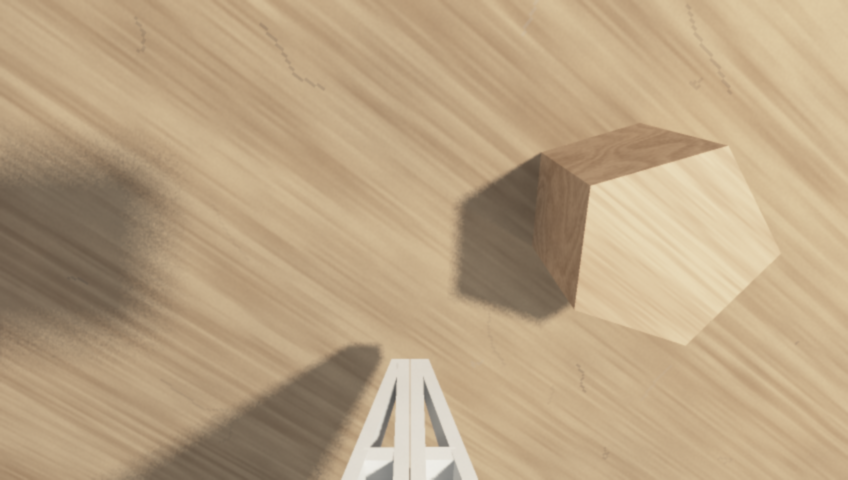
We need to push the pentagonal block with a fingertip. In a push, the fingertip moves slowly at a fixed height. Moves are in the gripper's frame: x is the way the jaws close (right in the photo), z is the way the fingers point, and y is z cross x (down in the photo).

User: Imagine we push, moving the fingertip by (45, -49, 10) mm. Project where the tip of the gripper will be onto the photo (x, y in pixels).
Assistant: (614, 168)

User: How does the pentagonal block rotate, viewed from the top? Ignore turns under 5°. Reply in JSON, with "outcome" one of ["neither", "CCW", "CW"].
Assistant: {"outcome": "CW"}
